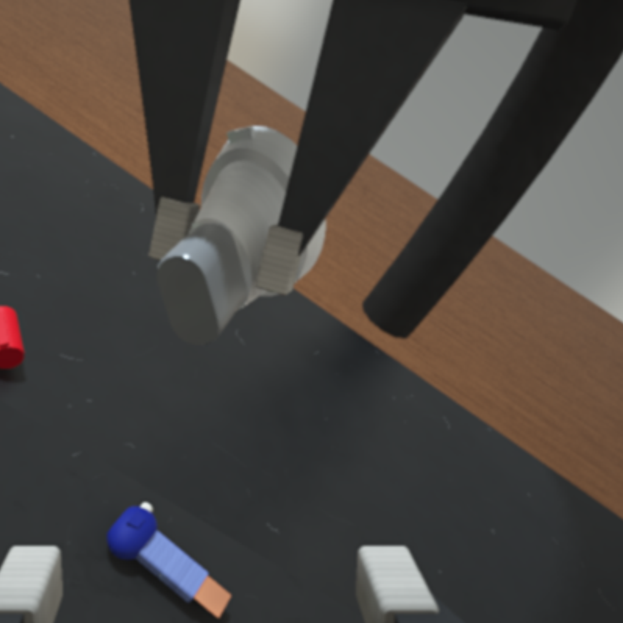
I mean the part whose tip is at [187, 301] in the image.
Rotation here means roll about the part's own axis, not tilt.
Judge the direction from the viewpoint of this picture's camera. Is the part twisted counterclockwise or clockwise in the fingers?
counterclockwise
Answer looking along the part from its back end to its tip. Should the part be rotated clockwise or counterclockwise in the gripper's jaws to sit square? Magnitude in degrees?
counterclockwise, 24 deg
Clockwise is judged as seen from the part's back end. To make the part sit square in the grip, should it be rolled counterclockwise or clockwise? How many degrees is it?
counterclockwise, 24 deg
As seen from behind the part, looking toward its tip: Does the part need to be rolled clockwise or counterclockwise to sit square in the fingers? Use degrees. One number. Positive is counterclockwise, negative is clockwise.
24
